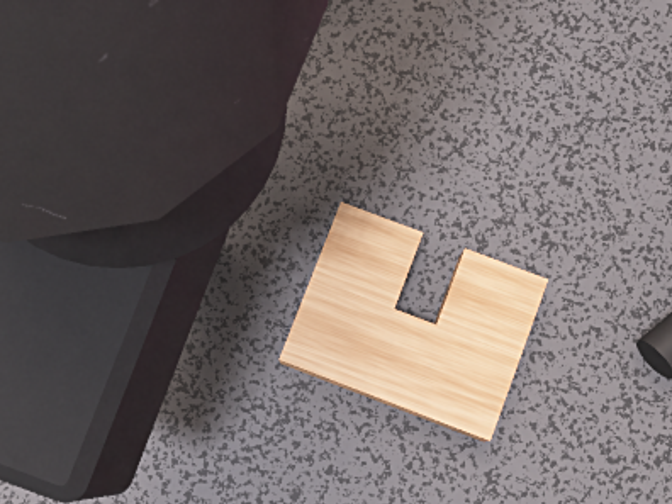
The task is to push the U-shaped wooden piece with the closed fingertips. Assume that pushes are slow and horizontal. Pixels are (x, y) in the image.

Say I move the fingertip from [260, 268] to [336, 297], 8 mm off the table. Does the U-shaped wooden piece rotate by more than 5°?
No.
